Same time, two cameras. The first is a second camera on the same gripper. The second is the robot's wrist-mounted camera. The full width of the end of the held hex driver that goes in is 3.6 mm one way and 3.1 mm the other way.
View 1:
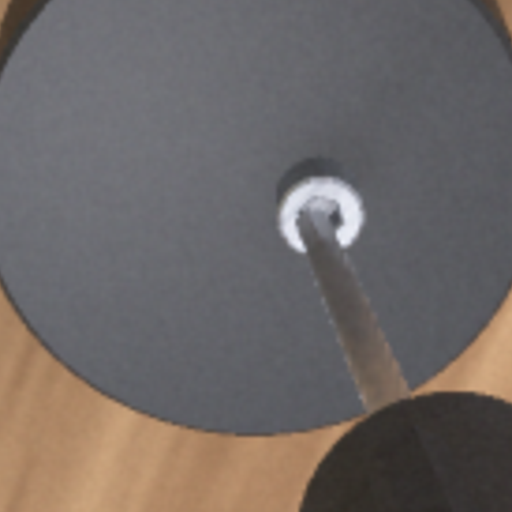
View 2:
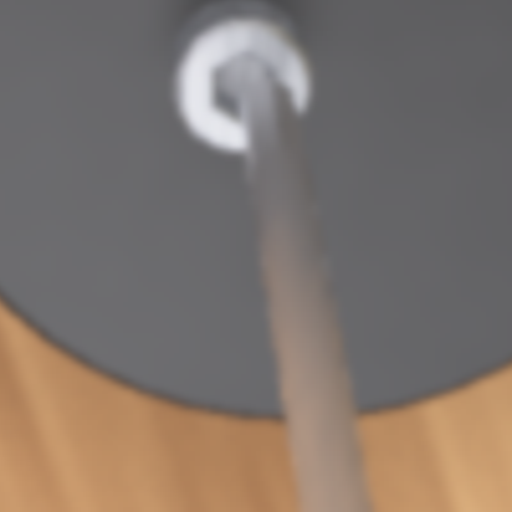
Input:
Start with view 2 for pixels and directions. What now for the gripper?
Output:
Tilt the held hex driver's tail end 7 deg toward the viewer, pivoting on its tip. Move the held hex driver 1.2 mm to the left. Then guide it straight in.

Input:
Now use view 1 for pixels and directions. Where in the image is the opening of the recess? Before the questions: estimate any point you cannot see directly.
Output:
(321, 218)

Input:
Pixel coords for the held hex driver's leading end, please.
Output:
(312, 223)

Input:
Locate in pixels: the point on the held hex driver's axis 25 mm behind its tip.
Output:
(351, 315)

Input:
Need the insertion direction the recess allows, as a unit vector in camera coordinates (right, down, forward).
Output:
[-0.05, -0.43, 0.90]

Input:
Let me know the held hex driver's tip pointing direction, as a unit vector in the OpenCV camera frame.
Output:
[-0.13, -0.34, 0.93]

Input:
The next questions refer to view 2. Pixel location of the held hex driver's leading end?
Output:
(266, 101)

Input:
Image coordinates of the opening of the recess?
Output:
(243, 89)

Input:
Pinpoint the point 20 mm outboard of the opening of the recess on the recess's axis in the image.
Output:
(269, 201)

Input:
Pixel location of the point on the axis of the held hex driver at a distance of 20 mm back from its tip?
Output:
(293, 258)

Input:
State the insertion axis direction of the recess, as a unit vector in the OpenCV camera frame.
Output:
[0.00, -0.54, 0.84]

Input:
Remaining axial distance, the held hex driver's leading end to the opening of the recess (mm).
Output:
2.8 mm

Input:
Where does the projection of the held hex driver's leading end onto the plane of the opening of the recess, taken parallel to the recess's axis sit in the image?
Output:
(263, 86)

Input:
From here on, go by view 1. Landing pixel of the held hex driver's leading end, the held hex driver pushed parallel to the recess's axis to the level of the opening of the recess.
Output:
(310, 212)
